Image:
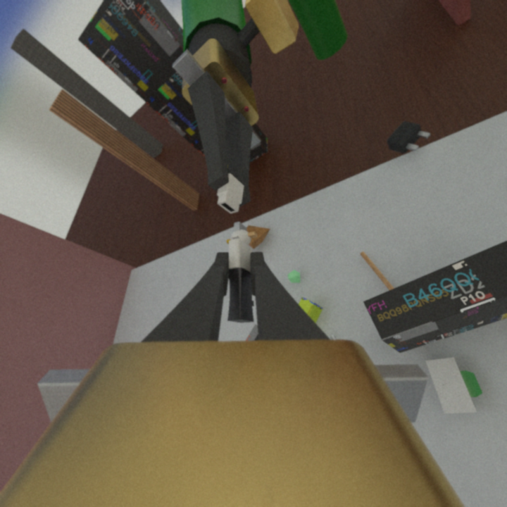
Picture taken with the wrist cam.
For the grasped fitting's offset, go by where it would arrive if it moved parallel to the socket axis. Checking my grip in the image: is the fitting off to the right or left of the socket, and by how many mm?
Right, 11.0 mm
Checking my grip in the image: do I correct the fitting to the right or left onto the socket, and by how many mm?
Left, 11.0 mm
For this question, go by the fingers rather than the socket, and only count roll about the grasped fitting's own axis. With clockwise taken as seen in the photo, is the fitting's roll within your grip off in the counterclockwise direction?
Yes
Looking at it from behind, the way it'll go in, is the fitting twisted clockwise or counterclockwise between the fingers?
counterclockwise
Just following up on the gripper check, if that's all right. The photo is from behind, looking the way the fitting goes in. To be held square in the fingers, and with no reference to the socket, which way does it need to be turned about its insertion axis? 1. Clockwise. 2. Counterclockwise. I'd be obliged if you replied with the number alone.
1
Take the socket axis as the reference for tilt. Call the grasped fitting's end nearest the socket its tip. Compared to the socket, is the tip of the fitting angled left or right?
Left.
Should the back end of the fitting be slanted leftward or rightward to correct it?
It should be slanted leftward.
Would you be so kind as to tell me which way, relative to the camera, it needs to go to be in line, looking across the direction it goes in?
Away from the camera
